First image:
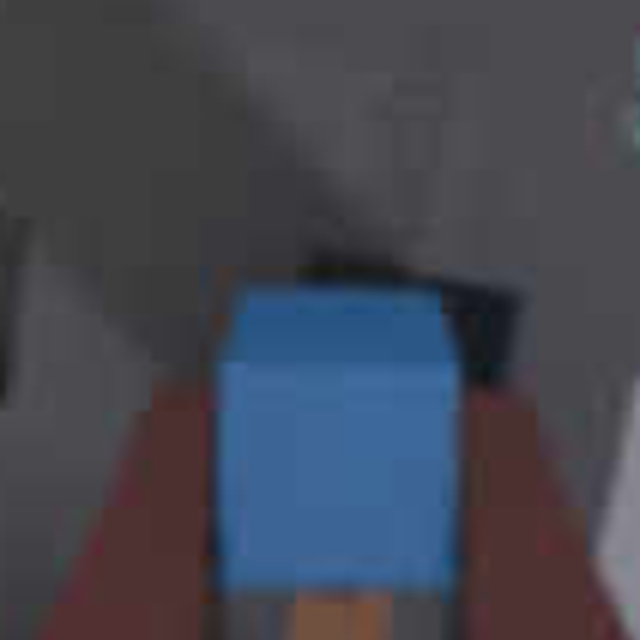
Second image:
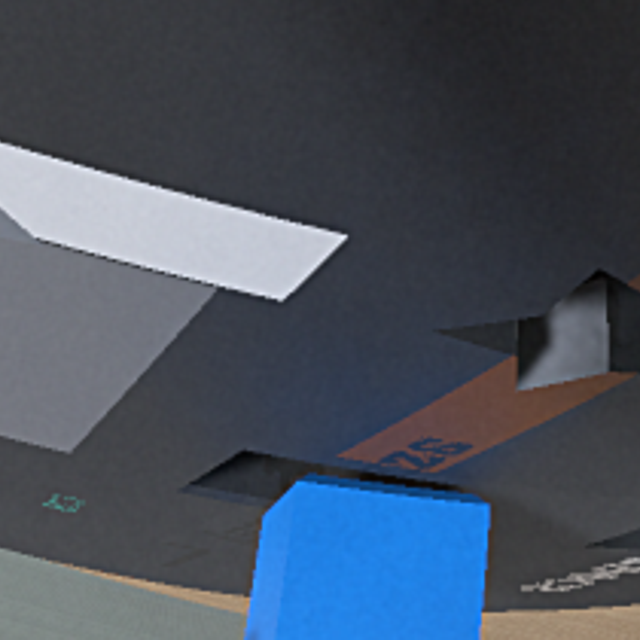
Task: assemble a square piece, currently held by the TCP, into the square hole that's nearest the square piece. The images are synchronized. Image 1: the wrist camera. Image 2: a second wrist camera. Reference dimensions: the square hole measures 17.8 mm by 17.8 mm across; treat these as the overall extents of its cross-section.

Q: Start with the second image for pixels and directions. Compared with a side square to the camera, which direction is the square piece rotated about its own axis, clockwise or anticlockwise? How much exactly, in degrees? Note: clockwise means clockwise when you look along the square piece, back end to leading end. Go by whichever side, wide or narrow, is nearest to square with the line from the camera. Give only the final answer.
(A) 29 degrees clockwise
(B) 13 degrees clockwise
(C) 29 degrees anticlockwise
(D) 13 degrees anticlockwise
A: B
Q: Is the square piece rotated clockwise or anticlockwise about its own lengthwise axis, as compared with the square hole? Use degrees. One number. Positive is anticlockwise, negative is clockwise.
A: 9
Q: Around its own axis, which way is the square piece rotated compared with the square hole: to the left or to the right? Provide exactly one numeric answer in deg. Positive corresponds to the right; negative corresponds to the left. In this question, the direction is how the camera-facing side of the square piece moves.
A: -9
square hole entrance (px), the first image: (395, 375)
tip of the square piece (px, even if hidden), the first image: (339, 380)
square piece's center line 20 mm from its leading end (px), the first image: (338, 438)
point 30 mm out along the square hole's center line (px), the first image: (399, 467)
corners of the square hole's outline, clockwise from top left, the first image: (309, 255), (518, 292), (477, 493), (274, 457)
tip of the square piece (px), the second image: (371, 502)
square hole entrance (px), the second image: (316, 492)
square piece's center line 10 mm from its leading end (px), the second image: (358, 614)
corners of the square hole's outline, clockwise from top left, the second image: (186, 491), (249, 453), (460, 487), (369, 523)
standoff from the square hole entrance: 0 mm
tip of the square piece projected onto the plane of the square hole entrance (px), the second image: (371, 498)
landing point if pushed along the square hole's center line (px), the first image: (339, 379)
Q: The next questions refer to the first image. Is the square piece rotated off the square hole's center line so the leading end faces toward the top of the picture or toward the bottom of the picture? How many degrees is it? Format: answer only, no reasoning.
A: 0 degrees
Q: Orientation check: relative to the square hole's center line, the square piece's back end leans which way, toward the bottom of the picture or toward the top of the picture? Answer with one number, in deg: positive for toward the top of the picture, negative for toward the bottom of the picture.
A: 0
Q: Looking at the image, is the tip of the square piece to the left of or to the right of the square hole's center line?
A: left
